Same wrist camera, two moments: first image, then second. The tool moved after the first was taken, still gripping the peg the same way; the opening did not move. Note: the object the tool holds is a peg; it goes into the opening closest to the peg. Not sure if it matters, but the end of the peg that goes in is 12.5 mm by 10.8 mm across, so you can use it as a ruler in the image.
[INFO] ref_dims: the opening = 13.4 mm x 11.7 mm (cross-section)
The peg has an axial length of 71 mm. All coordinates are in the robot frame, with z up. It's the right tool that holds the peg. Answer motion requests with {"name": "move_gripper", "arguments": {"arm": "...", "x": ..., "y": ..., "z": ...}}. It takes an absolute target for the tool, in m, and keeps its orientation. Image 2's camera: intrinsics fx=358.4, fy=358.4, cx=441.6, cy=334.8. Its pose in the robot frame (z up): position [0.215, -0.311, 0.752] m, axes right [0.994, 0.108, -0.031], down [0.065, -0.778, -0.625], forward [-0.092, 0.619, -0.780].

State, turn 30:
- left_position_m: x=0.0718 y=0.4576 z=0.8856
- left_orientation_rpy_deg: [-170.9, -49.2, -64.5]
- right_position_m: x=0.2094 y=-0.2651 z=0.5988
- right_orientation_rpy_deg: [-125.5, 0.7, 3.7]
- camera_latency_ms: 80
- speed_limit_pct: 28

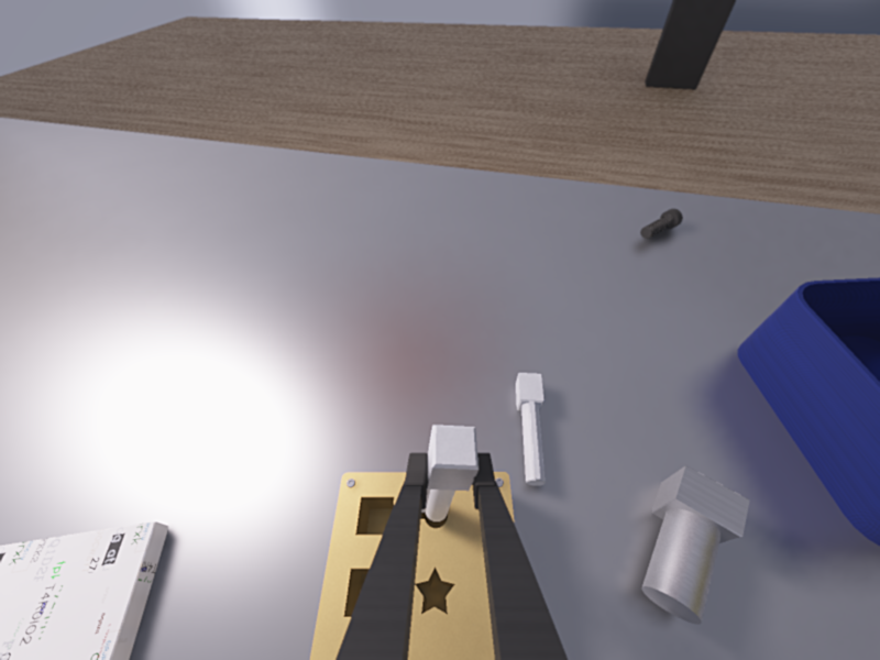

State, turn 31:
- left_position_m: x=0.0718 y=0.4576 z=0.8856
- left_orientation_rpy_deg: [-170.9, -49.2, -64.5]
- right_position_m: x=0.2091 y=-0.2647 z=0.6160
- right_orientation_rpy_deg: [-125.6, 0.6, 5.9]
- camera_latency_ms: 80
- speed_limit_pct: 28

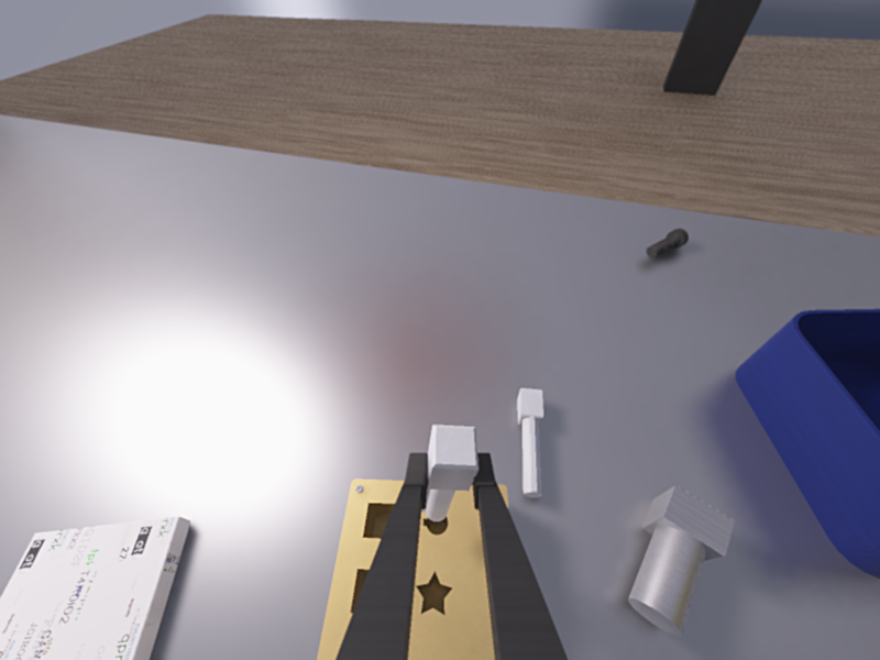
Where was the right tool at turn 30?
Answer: x=0.2094 y=-0.2651 z=0.5988
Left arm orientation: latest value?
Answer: [-170.9, -49.2, -64.5]
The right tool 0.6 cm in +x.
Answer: {"name": "move_gripper", "arguments": {"arm": "right", "x": 0.2151, "y": -0.2647, "z": 0.6160}}
